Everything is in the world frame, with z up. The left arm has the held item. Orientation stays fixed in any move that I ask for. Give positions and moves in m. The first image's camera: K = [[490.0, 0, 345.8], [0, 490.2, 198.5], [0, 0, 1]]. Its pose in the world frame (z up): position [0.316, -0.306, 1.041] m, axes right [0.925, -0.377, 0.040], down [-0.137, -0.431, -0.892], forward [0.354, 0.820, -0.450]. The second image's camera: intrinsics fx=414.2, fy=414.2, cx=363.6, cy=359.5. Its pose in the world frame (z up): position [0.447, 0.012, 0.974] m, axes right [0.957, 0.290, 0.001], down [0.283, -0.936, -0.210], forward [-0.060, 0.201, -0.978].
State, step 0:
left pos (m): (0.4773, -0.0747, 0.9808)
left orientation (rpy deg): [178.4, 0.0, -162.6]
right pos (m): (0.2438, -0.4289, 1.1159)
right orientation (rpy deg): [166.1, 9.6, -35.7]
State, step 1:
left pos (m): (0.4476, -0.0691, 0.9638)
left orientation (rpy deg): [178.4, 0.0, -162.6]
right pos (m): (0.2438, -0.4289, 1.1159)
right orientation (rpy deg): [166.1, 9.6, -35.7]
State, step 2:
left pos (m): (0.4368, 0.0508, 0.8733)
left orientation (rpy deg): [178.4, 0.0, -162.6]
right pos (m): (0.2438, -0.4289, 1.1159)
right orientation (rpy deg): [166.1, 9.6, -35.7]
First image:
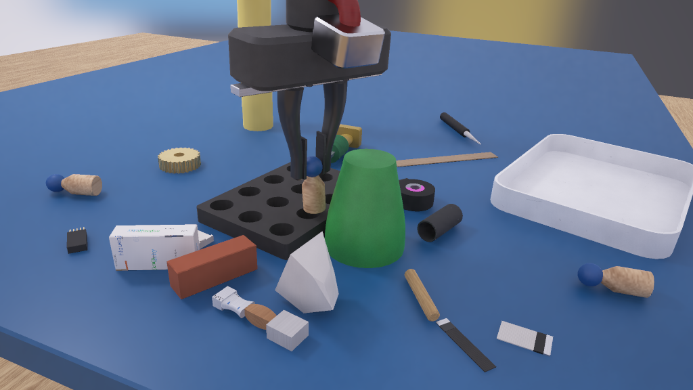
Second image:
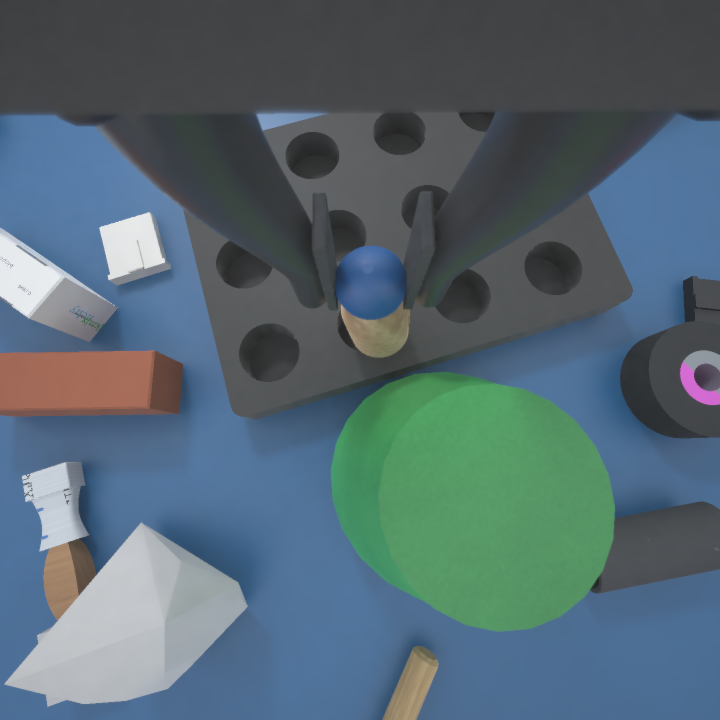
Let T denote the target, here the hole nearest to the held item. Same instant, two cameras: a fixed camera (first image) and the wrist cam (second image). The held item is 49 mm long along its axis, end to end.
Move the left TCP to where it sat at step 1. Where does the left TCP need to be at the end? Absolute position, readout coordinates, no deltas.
(0.4476, -0.0691, 0.9638)
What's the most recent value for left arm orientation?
[178.4, 0.0, -162.6]
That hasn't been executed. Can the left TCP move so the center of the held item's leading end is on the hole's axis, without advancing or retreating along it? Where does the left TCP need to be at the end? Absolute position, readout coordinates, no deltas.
(0.4317, 0.0532, 0.8733)
